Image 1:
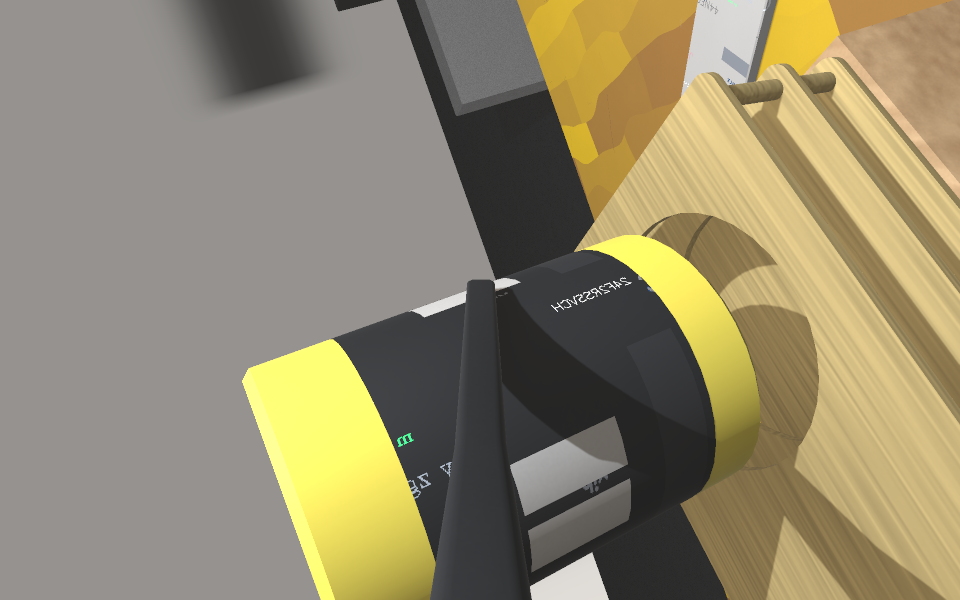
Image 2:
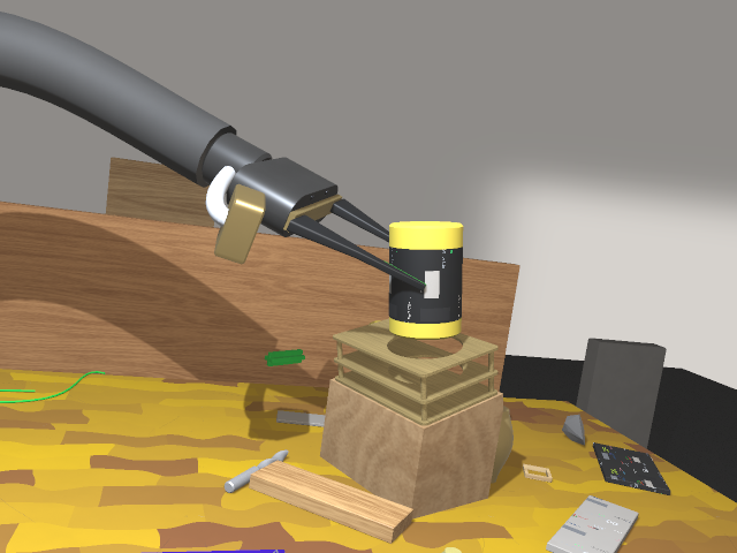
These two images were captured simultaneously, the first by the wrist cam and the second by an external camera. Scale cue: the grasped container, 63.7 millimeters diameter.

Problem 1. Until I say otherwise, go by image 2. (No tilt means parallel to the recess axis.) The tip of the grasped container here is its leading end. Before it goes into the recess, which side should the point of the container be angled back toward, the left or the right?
It should be angled back toward the right.
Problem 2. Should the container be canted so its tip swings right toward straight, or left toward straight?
Right
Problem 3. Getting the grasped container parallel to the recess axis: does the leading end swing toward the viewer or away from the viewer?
away
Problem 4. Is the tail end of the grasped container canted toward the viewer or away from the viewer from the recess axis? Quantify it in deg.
away, 6°
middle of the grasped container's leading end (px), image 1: (665, 354)
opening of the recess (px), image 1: (703, 342)
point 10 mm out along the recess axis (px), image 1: (673, 352)
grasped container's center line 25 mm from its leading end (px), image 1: (582, 391)
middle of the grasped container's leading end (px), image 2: (424, 331)
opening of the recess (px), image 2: (424, 344)
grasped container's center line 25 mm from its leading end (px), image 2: (425, 303)
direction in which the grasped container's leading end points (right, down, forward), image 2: [0.00, 0.99, 0.15]
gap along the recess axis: 12.1 mm
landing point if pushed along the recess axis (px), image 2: (425, 344)
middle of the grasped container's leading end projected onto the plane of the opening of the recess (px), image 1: (702, 342)
